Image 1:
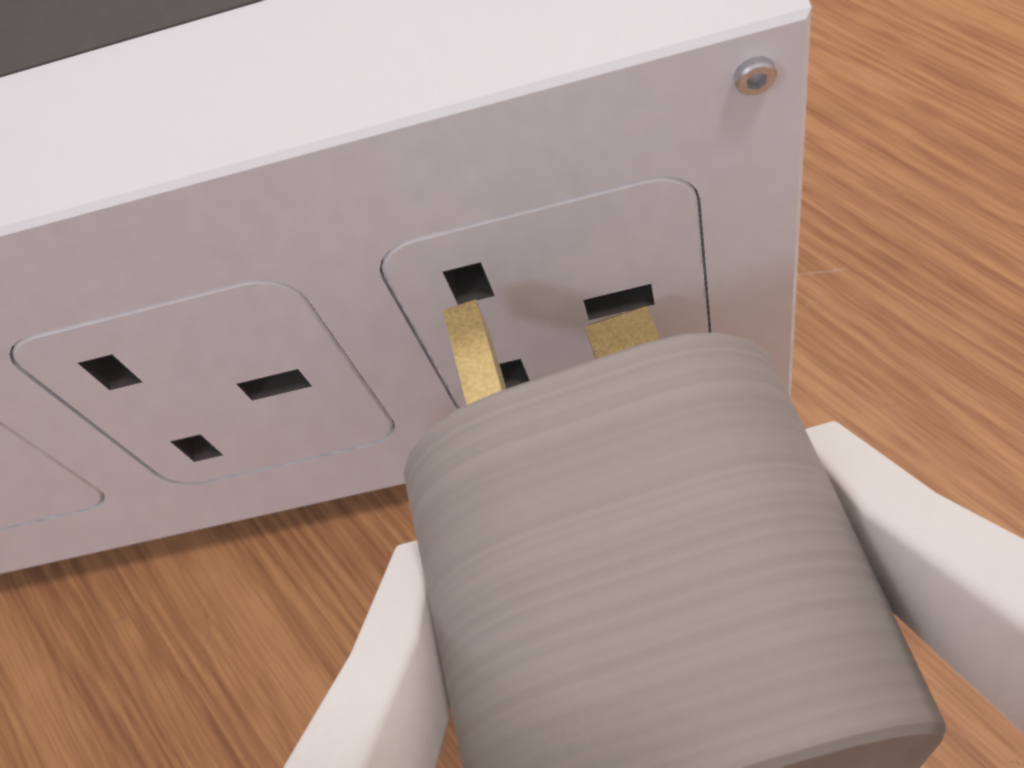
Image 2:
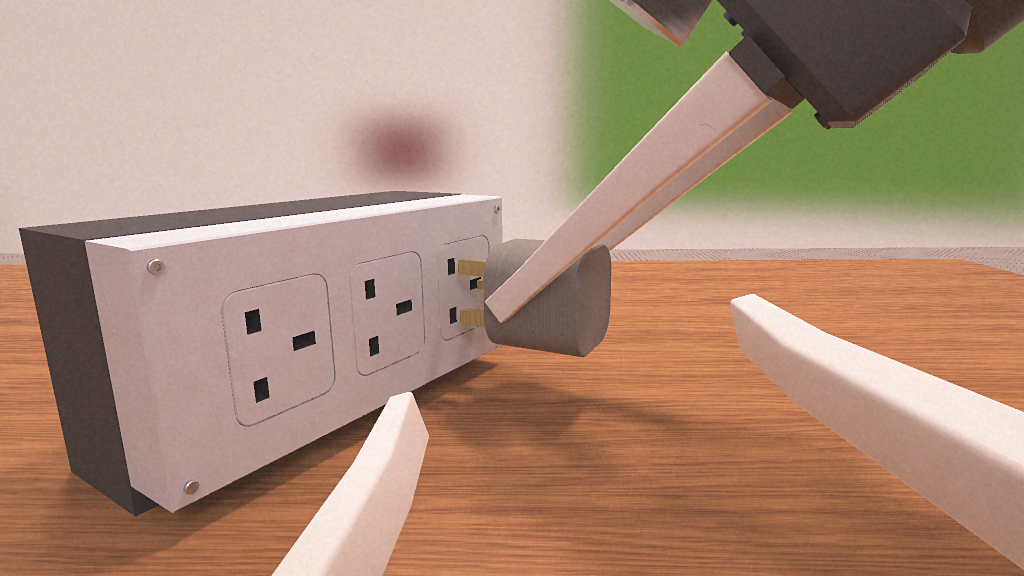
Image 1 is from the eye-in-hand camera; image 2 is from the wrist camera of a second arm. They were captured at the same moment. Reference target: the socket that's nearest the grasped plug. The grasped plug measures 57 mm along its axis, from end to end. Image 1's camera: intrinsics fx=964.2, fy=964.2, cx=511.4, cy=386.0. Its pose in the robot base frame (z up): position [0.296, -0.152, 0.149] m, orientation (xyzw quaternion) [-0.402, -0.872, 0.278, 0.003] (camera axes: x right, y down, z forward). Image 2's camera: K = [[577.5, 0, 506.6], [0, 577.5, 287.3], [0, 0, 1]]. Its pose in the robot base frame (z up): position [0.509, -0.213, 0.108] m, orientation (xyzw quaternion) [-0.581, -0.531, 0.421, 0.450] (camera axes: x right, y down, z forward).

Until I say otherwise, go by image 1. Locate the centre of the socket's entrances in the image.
[562, 316]

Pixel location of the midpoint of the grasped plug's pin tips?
[560, 341]

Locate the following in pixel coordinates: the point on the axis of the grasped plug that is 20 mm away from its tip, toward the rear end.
[605, 478]

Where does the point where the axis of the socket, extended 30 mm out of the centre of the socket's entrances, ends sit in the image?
[604, 531]

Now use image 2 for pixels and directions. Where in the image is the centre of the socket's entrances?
[465, 286]

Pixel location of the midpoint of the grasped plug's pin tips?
[472, 286]

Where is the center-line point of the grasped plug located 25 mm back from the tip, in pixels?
[522, 291]

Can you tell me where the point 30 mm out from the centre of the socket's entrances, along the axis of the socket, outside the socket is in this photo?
[522, 295]

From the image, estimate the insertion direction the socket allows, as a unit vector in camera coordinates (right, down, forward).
[-0.83, -0.12, 0.54]

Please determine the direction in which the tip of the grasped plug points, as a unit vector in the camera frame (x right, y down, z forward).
[-0.89, -0.09, 0.45]

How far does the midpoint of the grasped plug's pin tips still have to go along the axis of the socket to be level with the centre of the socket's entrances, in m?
0.0043 m

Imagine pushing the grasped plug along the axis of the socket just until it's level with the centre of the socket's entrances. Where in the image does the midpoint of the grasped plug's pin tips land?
[464, 285]

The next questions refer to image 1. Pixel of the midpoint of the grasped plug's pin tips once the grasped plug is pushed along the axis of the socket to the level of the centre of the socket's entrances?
[554, 313]

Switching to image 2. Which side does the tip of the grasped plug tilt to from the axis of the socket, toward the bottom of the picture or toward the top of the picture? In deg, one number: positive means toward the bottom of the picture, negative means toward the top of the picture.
2.3

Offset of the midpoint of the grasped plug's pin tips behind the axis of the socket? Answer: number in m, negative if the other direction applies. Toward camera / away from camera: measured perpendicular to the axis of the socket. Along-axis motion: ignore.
-0.0011

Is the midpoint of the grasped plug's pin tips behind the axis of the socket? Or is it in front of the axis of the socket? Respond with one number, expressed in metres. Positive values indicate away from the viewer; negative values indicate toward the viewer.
-0.0011

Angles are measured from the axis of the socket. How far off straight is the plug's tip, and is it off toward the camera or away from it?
5.9°, toward the camera
